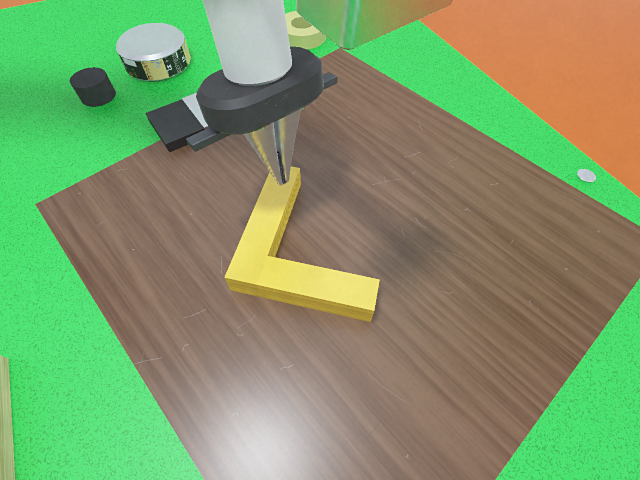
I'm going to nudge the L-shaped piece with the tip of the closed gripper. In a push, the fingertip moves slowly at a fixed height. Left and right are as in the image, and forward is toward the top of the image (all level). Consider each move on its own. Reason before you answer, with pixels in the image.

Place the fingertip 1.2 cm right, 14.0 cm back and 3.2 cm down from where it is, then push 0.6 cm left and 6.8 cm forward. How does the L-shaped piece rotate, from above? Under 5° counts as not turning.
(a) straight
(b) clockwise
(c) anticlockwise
Center of mass: (287, 250)
Path: (293, 353) to (289, 272)
Looking along the push, its line passes 0.1 cm right of the center of mass.
That leaves almost no lever to turn it.
Answer: a

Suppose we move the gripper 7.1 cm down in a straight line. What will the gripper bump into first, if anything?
Path of the gripper's tip: (283, 182) to (289, 229)
Height above the table: 4.4 cm to -2.6 cm
After 2.1 cm, a finger hits the L-shaped piece at (283, 196).
Answer: The L-shaped piece

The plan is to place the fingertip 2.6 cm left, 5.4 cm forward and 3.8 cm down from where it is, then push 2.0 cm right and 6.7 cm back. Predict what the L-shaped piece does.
Center of mass: (287, 250)
Path: (264, 168) to (280, 220)
Looking along the push, its line passes 0.2 cm left of the center of mass.
The fingertip meets that side 60° from head-on, so it slides along it, and the force ends up left of the center of mass.
That turns it clockwise.
Answer: It slides, and turns clockwise by about 15° (seen from above).
